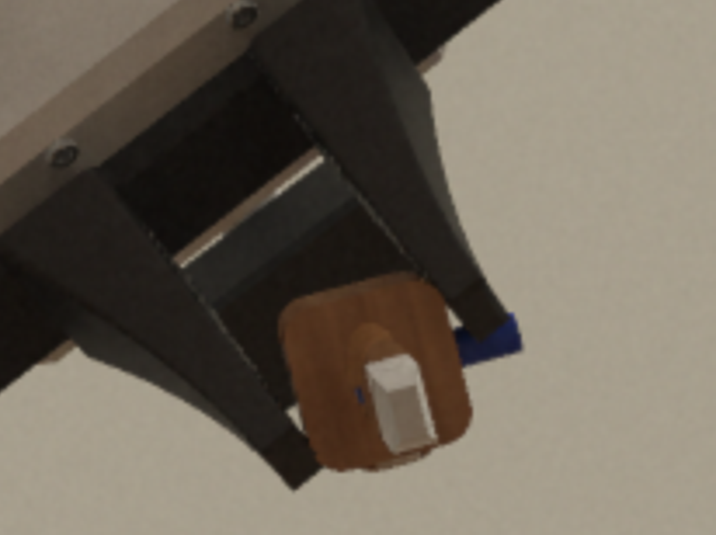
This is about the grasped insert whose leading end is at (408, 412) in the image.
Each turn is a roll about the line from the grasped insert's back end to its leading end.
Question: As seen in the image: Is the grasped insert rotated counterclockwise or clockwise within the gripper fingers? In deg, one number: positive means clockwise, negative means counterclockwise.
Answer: 23.4
